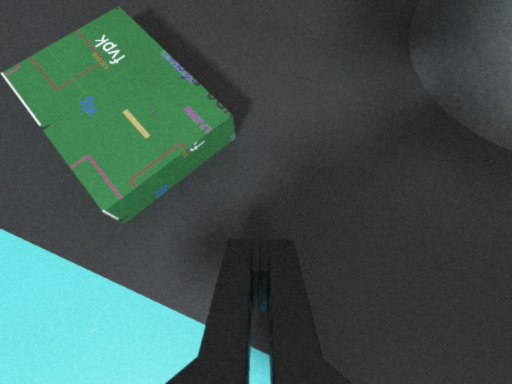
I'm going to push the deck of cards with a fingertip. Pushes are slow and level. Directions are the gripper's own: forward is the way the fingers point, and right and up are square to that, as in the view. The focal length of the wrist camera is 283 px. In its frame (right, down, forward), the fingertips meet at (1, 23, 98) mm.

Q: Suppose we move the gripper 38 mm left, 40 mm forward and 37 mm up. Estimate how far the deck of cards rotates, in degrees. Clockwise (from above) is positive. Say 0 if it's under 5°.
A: -7
